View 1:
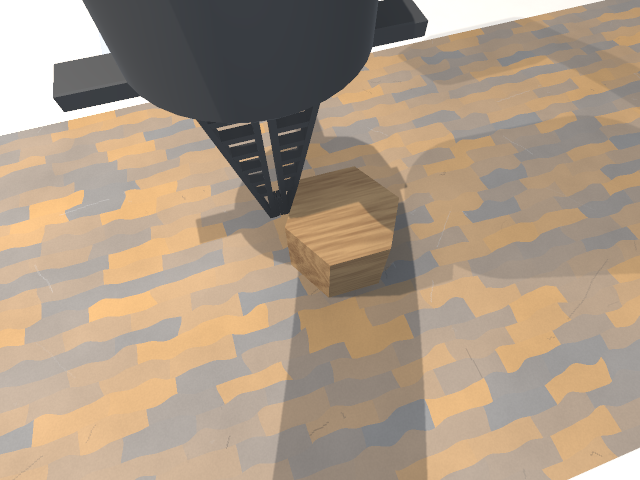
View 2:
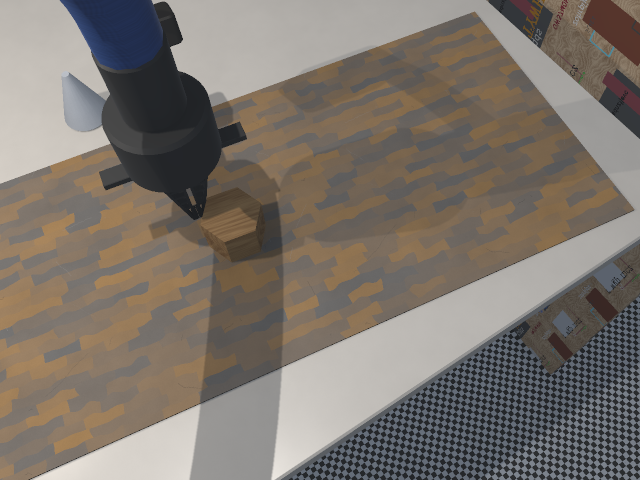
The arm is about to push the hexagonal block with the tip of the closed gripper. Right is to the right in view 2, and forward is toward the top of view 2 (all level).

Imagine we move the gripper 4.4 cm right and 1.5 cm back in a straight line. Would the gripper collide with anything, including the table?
Yes.
